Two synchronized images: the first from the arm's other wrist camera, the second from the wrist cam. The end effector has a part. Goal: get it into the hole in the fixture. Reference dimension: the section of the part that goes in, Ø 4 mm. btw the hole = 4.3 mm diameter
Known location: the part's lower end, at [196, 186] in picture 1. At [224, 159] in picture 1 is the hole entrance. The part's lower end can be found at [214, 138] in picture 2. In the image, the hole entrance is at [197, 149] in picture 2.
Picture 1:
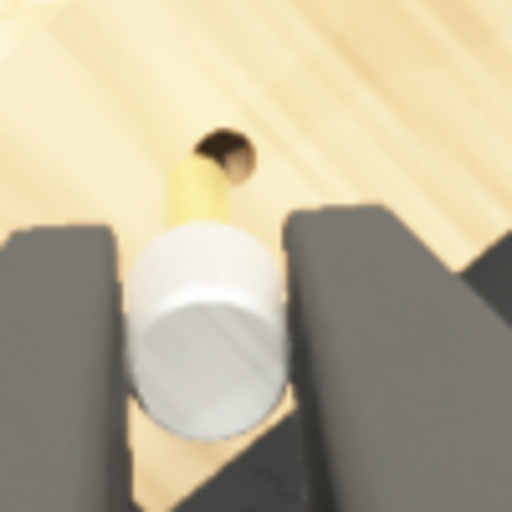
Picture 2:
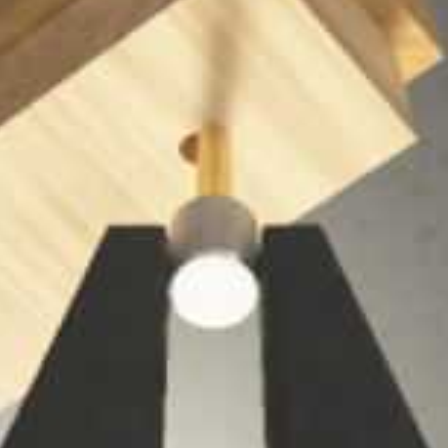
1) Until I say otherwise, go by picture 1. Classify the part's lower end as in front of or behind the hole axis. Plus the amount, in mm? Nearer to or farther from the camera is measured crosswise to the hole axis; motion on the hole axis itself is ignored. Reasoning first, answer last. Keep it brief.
Picture 1: tip at [196, 186], hole at [224, 159]
Picture 2: tip at [214, 138], hole at [197, 149]
Let g be the gap along the axis, d the offset away from picture 1's camera, and s the offset to the right in picture 1
s ≈ -1.9 mm
In picture 1 it looks 1.5 mm out along the axis: 0.34 g + 0.94 d + 0.02 s = 1.5
In picture 2 it looks -1.2 mm out along the axis: 0.52 g - 0.85 d + 0.03 s = -1.2
Solving: g = 0.3 mm, d = 1.5 mm
Answer: 1.5 mm behind
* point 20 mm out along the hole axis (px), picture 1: [236, 276]
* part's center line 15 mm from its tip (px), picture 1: [202, 273]
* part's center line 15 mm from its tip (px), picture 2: [214, 212]
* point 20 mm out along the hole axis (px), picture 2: [195, 251]
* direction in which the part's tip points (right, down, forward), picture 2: [0.00, -0.41, 0.91]
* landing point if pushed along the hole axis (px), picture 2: [214, 137]
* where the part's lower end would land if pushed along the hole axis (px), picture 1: [196, 184]
